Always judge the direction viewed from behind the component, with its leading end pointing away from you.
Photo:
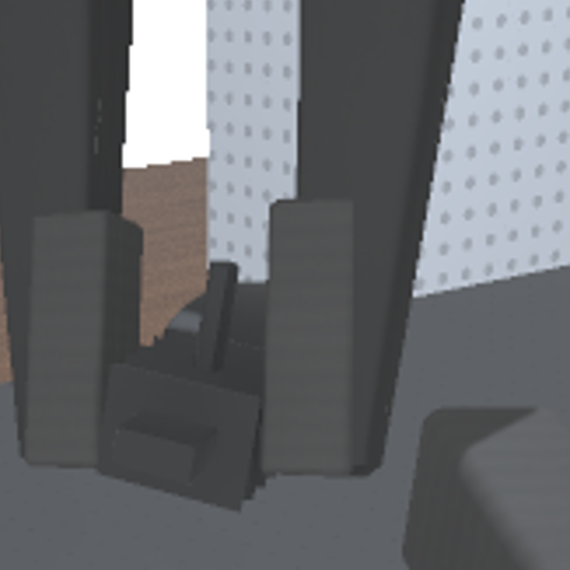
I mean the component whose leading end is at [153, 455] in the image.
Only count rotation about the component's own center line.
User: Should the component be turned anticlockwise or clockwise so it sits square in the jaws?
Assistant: Clockwise

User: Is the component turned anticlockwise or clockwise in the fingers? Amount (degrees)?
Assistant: Anticlockwise, 13°
